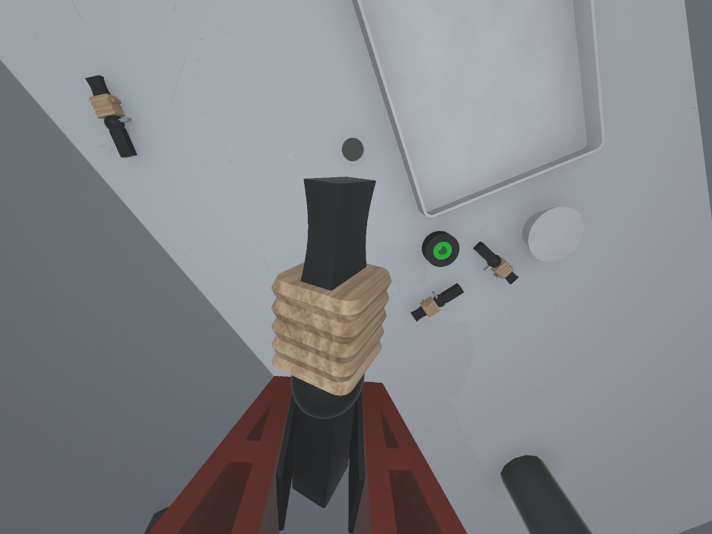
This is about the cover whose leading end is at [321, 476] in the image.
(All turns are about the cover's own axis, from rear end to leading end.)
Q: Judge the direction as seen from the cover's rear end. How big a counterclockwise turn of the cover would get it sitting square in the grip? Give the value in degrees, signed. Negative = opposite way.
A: 28

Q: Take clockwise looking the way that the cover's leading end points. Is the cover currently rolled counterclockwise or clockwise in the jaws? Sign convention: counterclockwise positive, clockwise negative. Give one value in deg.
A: -28

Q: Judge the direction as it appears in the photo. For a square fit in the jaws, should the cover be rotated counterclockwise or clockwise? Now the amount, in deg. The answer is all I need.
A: 28 degrees counterclockwise

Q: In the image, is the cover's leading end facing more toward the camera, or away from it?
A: Away
